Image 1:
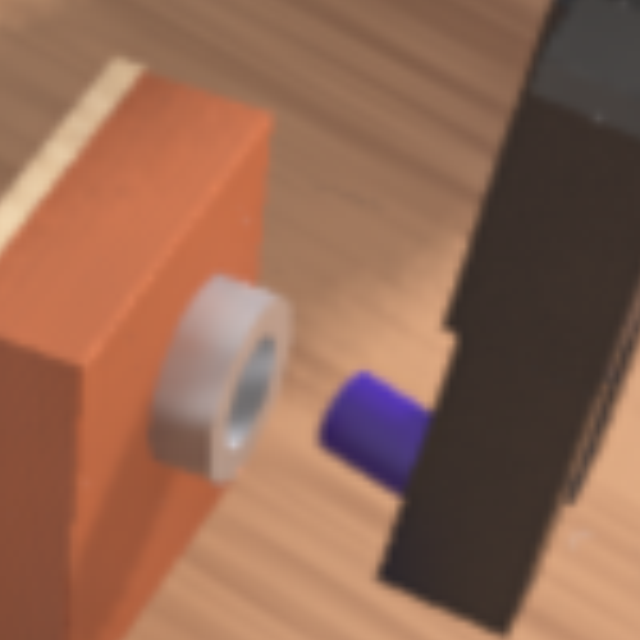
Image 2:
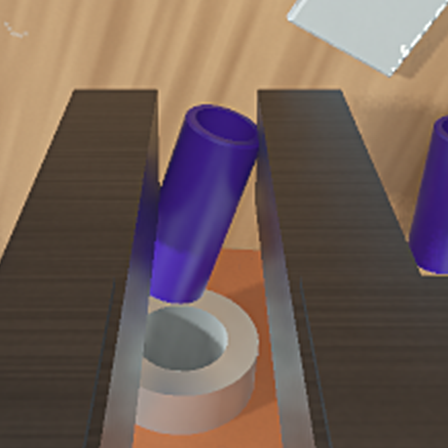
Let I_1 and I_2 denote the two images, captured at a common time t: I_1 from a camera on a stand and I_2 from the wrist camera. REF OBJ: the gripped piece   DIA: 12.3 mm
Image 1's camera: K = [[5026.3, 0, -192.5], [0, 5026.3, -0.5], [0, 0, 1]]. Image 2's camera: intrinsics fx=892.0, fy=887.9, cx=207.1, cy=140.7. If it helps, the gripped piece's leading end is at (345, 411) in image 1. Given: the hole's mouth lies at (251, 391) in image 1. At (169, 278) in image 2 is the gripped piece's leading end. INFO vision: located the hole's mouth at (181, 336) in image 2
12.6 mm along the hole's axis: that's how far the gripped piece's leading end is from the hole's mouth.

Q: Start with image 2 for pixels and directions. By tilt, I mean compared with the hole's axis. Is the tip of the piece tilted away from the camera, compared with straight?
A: No

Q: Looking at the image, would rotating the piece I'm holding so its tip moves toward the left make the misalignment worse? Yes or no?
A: Yes

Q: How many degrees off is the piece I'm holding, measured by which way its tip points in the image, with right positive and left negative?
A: -14°

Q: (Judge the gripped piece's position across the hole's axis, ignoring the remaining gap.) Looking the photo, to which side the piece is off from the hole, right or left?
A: Left

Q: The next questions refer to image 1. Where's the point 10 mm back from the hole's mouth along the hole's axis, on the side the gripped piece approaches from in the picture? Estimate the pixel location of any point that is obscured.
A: (319, 415)

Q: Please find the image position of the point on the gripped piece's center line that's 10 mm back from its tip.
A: (404, 448)

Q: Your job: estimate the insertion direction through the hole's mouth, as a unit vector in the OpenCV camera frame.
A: [-0.88, -0.30, 0.37]

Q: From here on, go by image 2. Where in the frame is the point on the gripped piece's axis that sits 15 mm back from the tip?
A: (196, 205)

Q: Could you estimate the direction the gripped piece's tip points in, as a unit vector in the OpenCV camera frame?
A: [-0.30, 0.84, 0.45]

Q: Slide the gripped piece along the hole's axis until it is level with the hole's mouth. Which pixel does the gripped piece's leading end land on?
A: (166, 335)

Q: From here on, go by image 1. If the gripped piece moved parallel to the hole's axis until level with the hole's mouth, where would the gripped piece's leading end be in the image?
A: (258, 380)

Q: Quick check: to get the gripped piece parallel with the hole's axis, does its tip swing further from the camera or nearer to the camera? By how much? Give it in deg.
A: 8° nearer

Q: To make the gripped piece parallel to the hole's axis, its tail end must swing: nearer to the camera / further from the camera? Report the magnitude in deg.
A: 8° further
